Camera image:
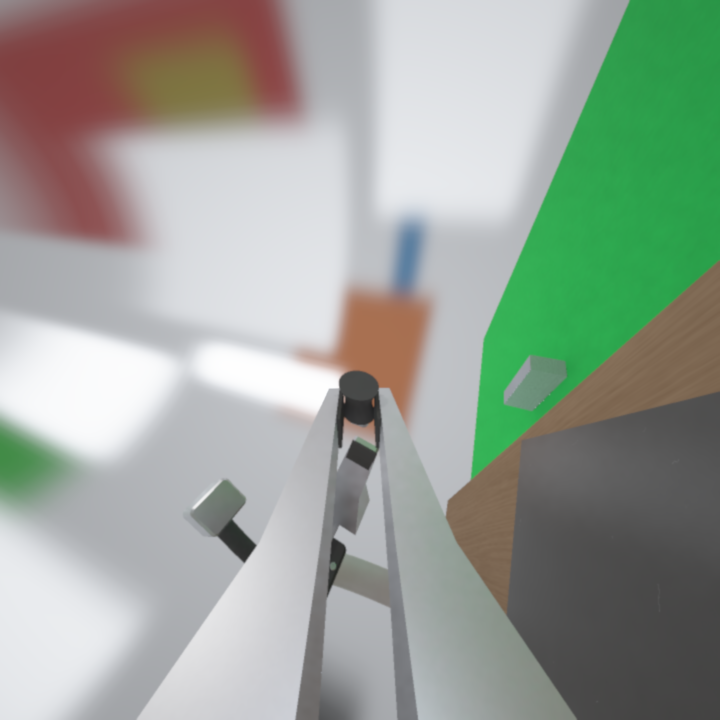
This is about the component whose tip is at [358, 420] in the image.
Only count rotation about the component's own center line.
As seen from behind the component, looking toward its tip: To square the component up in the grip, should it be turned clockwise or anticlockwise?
Anticlockwise

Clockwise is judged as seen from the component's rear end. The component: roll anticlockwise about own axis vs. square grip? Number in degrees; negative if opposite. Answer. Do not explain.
-20

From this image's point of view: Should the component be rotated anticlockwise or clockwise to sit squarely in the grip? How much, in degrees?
Anticlockwise, 20°

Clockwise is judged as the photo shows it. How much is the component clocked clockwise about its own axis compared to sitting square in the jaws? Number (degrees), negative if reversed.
+20
